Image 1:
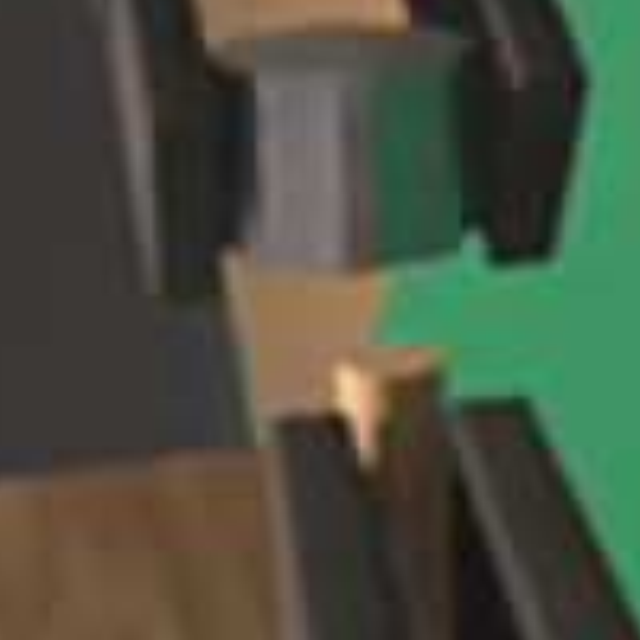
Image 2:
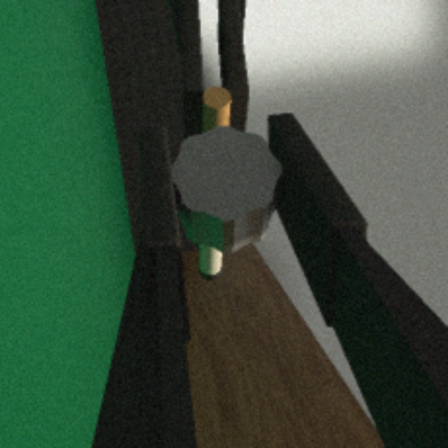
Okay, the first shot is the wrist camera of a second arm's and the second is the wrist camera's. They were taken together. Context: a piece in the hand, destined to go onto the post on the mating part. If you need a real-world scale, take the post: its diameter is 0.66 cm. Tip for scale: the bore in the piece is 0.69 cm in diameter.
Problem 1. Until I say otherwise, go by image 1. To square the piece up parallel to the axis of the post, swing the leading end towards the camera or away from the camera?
Towards

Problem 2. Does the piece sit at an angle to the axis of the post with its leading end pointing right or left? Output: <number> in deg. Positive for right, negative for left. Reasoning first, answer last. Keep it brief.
Leading end at [344, 235]
10 mm back along its center line: [341, 109]
If it were straight, that would be at [337, 108]
The difference has a component of 3.9 px right
At about 13.05 px/mm, that's 3.9 / 13.05 = 0.3 mm
Its rear end leans asin(0.3 / 10) = 2° that way, so its leading end points left
So: -2

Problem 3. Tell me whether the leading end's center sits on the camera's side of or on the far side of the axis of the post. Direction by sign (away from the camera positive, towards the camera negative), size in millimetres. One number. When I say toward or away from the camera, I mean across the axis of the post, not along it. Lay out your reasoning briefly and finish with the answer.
Image 1: leading end at [344, 235], post at [391, 359]
Image 2: leading end at [224, 207], post at [216, 97]
Let g be the gap along the axis, d the offset away from image 1's camera, and s the offset to the right in image 1
s ≈ -2.8 mm
In image 1 it looks 10.0 mm out along the axis: 0.95 g + 0.32 d = 10.0
In image 2 it looks -23.1 mm out along the axis: 0.61 g - 0.8 d + 0.01 s = -23.1
Solving: g = 0.6 mm, d = 29.3 mm
So: 29.3
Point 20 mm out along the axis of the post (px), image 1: [375, 42]
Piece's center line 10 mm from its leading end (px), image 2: [225, 183]
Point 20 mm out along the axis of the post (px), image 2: [219, 39]
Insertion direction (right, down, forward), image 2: [0.07, 0.55, 0.83]
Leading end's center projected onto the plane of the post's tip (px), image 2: [224, 208]
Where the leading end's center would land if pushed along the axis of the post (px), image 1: [345, 242]
